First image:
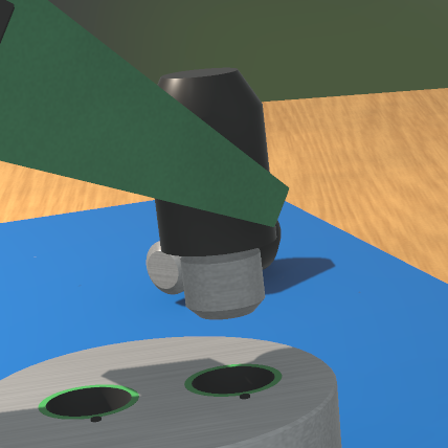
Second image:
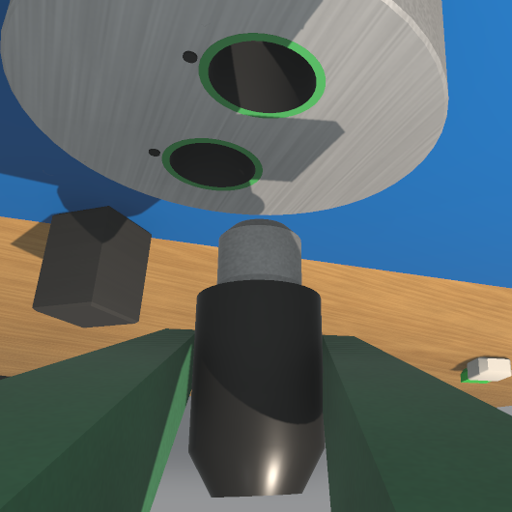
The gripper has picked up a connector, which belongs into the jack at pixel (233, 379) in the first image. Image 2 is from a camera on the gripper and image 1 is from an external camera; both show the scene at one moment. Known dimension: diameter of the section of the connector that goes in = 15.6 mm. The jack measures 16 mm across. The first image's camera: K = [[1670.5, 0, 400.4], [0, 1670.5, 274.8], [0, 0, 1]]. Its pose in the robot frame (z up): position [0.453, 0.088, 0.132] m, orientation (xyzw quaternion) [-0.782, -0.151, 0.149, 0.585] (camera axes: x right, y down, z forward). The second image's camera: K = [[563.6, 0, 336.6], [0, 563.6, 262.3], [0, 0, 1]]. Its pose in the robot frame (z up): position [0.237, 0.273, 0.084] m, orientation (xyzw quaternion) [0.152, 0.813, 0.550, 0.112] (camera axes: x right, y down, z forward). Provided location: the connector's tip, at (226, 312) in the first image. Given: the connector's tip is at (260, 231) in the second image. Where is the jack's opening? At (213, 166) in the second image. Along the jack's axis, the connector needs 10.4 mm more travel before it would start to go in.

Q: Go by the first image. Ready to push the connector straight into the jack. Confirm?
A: Not yet. Tilt the connector's back end 3° toward the viewer, pivoting on its leading end. Shift the connector 11.0 mm toward the viewer. Then guide it straight in.

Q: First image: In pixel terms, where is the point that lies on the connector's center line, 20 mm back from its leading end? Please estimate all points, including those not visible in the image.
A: (215, 212)

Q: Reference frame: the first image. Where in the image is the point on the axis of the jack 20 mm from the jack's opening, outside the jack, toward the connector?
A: (224, 280)

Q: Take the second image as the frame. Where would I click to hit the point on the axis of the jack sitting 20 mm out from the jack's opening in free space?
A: (202, 264)

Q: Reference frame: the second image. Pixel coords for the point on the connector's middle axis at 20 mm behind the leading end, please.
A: (259, 332)

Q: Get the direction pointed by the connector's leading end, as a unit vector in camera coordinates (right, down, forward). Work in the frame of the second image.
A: [-0.04, -0.93, 0.36]

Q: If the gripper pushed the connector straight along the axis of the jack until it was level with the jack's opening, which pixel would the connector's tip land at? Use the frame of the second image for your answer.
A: (263, 184)

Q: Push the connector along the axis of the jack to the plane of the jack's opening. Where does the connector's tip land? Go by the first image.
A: (231, 362)

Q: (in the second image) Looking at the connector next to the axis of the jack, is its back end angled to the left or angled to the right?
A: Right

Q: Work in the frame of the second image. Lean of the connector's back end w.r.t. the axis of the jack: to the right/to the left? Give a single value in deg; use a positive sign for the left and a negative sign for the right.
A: -3
